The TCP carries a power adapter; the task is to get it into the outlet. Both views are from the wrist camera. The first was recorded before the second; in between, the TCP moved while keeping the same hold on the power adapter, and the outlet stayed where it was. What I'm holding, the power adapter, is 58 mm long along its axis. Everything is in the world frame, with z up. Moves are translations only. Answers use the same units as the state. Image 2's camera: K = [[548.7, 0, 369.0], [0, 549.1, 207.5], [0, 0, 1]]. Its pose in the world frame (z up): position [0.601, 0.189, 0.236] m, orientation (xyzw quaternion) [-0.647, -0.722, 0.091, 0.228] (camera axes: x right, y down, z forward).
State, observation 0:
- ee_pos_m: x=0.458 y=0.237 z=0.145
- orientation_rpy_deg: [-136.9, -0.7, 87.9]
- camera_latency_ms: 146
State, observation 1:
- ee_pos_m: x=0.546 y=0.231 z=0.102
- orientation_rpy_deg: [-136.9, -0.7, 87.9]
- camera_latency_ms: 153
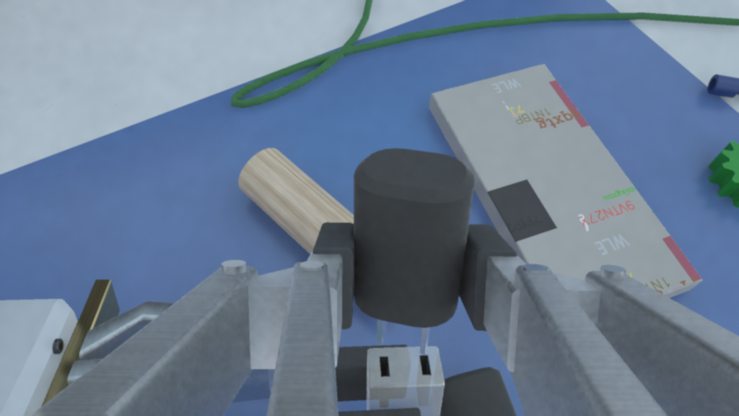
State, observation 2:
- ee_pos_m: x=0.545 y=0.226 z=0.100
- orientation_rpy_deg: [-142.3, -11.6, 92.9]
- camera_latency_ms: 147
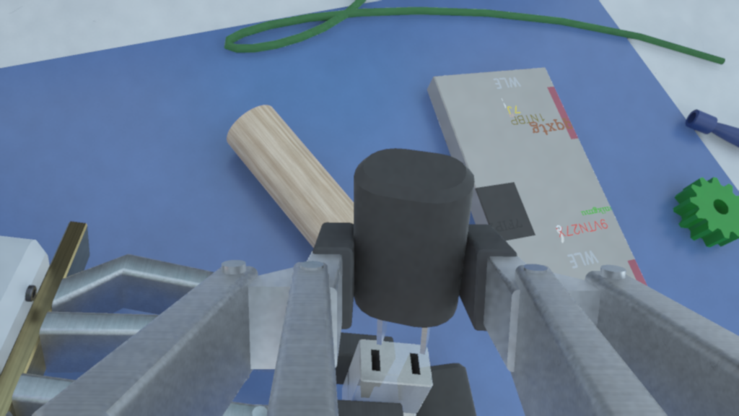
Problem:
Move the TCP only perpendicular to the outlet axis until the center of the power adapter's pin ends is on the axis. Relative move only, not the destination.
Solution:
x=-0.002 y=0.002 z=-0.001
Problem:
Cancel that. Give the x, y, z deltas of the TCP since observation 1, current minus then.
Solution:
x=-0.001 y=-0.005 z=-0.002
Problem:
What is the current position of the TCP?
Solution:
x=0.545 y=0.226 z=0.100
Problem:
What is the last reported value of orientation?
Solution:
[-142.3, -11.6, 92.9]
